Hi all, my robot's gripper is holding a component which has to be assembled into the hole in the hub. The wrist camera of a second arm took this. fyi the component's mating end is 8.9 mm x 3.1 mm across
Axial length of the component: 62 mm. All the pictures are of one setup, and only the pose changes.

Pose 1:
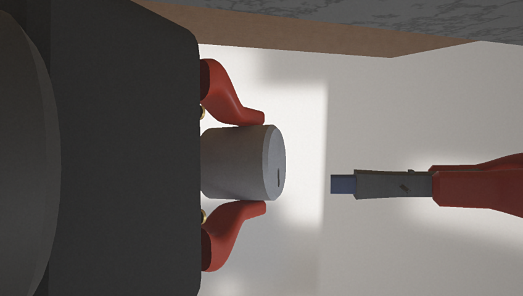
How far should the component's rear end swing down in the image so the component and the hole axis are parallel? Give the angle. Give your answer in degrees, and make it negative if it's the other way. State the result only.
1
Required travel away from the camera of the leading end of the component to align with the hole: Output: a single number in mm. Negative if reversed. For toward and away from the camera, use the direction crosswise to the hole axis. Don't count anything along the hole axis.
1
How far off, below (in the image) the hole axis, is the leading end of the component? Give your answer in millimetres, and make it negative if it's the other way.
3
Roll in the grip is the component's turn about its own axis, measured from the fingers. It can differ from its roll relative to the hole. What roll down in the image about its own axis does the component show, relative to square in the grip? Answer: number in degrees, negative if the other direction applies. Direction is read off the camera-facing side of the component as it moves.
5
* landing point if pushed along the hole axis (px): [278, 183]
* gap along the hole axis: 24 mm

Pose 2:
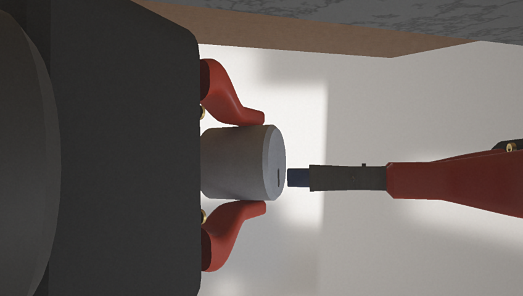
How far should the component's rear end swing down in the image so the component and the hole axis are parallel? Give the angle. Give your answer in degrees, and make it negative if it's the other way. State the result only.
0
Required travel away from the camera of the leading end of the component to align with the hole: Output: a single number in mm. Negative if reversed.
0
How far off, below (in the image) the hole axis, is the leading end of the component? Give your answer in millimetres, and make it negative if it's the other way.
0
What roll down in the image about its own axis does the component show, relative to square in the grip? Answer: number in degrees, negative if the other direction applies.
0
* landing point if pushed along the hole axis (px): [278, 177]
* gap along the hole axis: 4 mm

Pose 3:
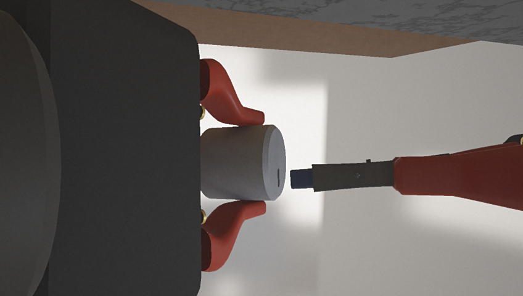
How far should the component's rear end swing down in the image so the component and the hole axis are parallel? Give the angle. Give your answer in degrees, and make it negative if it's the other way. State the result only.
4
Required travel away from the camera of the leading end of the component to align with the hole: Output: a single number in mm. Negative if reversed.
3
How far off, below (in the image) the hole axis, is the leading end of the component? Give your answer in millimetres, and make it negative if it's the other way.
1
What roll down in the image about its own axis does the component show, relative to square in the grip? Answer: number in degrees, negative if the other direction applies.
-3
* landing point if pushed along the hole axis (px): [277, 179]
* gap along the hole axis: 7 mm

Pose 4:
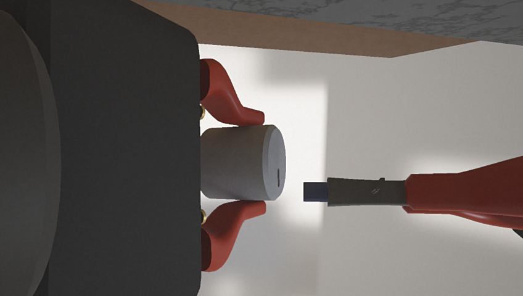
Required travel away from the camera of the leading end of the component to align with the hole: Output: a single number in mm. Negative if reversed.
3
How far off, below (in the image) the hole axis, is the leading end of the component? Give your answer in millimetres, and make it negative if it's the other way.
6
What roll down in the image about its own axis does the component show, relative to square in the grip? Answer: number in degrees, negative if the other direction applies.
0
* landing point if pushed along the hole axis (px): [276, 191]
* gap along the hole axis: 12 mm

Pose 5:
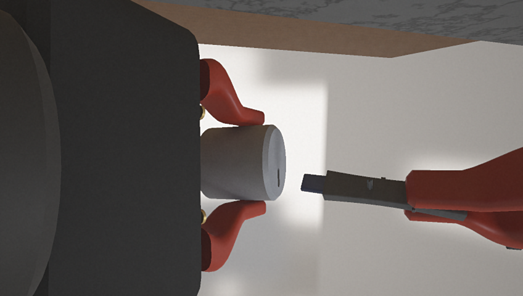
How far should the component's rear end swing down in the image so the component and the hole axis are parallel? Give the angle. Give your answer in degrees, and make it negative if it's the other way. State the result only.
-6
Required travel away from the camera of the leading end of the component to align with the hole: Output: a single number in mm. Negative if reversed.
0
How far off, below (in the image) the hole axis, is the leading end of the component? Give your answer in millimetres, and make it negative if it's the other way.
2
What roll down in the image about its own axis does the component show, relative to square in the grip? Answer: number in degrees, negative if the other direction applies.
0
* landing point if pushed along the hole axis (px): [278, 181]
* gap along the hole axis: 12 mm

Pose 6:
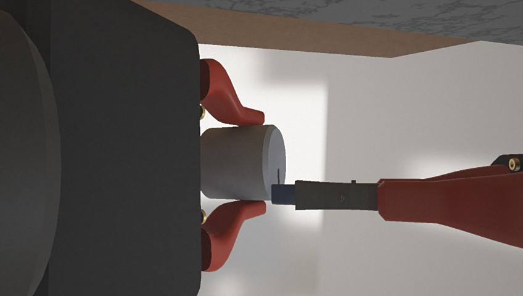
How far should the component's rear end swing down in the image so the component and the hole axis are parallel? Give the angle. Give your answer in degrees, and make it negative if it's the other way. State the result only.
0
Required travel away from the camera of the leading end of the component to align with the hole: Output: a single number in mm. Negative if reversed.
11
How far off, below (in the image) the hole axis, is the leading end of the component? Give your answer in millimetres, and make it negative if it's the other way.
8
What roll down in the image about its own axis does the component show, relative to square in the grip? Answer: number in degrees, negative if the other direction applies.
0
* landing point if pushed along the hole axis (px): [271, 194]
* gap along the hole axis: 0 mm

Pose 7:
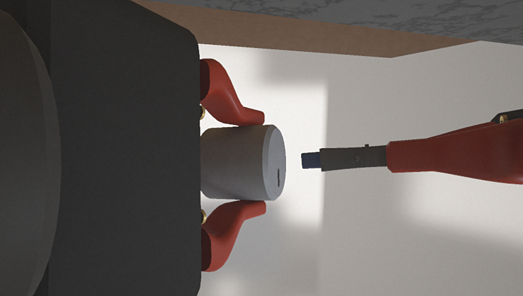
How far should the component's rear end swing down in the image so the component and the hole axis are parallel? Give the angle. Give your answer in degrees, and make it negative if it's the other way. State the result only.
3
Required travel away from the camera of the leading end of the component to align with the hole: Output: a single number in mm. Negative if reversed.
-23
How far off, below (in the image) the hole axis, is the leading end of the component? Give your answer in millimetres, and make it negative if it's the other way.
-8
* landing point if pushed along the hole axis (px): [289, 161]
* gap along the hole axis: 7 mm

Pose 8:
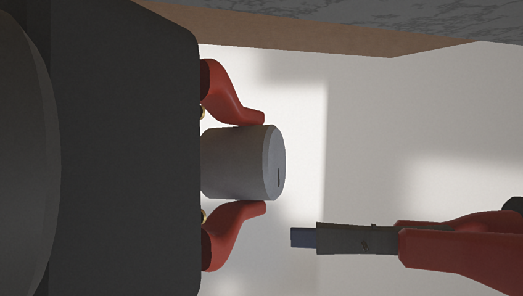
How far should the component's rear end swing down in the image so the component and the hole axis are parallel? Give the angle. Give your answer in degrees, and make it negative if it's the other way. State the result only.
1
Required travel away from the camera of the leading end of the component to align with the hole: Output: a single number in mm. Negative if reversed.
6
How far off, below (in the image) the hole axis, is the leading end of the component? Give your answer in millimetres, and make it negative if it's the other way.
26
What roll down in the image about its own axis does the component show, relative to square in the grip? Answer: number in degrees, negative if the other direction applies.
7
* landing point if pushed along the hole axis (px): [273, 235]
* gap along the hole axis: 8 mm
